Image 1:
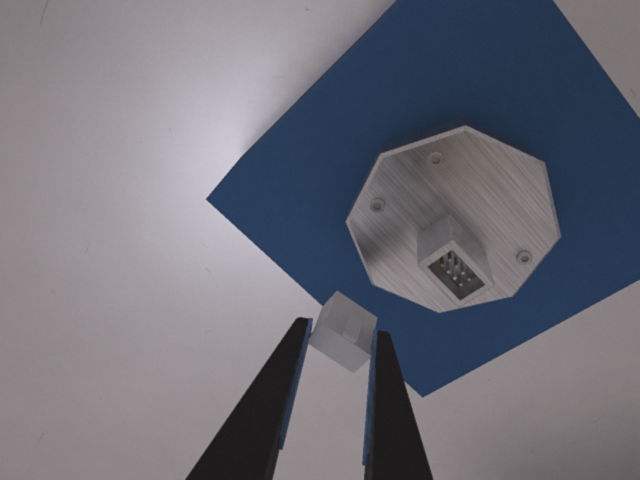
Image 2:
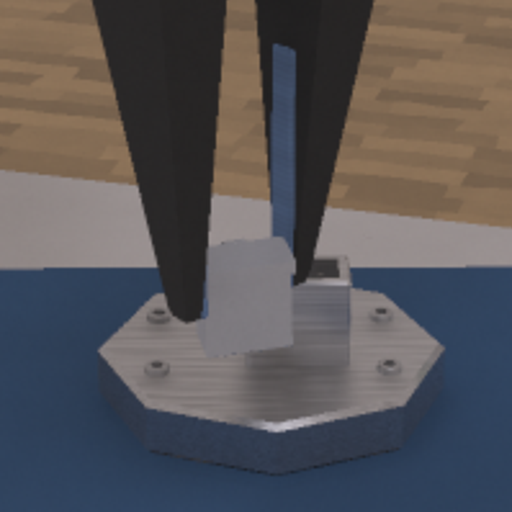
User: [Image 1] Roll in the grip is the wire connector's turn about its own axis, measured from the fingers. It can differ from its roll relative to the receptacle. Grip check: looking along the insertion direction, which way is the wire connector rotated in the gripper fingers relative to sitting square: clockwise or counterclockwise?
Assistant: Clockwise
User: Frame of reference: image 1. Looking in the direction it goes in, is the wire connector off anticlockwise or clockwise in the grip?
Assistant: clockwise
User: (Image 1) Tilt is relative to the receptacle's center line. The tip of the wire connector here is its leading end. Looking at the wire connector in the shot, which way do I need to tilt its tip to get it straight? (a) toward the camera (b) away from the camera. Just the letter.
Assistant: b
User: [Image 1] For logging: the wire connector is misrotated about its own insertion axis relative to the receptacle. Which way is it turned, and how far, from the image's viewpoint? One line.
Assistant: counterclockwise 12 degrees
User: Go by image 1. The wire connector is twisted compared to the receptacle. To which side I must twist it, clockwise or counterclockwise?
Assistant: Clockwise
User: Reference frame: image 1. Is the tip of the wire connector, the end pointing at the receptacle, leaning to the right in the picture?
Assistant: Yes
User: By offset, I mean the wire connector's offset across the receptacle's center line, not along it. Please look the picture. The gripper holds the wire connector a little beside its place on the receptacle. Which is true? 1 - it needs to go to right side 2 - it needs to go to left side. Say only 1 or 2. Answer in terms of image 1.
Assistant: 1
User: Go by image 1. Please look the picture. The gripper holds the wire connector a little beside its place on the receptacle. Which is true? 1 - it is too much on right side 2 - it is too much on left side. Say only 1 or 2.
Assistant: 2
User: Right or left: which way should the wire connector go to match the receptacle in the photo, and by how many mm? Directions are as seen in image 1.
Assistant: Right, 26.9 mm
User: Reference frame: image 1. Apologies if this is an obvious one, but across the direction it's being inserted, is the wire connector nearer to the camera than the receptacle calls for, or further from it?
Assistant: further
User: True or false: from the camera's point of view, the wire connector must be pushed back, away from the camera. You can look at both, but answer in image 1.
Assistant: False
